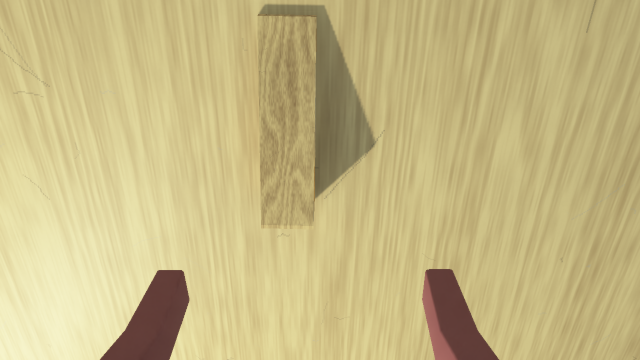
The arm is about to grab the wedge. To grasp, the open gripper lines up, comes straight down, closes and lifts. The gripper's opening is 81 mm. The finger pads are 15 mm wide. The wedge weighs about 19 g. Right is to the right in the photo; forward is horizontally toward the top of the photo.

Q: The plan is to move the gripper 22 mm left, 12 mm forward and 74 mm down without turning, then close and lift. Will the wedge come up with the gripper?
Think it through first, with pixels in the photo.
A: Open fingertips: (176, 153) and (353, 152)
Their height above the table: 12 mm
Way in: clear.
The fingers overlap it by 8 mm from their tips.
Width at the pads: 24 mm
Once gripped, the pads press on it head-on.
Weight: about 19 g
Center of mass: (288, 148), 1 mm horizontally from the middle of where it's gripped
The pads can hold that.
Answer: Yes.

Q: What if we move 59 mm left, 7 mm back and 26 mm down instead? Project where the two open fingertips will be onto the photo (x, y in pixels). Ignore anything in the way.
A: (58, 251) and (261, 251)

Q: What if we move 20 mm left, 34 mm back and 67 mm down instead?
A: (189, 243) and (353, 242)

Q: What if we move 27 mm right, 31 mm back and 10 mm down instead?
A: (273, 328) and (482, 328)

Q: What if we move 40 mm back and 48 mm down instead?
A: (223, 280) and (398, 279)
